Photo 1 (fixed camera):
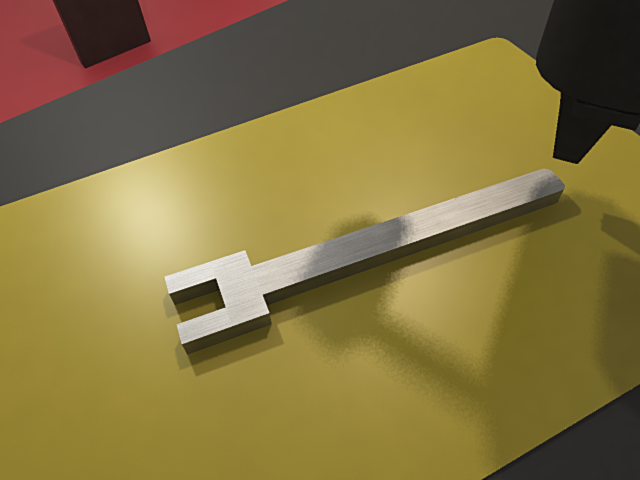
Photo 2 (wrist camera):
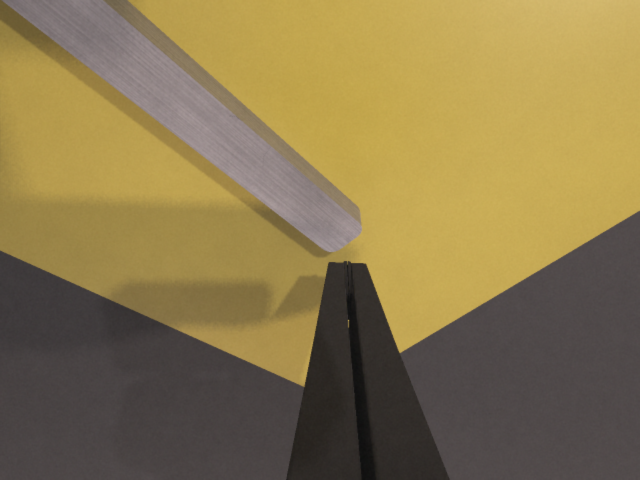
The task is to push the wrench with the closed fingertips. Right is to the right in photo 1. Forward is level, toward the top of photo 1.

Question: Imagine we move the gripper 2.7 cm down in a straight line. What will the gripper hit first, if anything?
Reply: The wrench
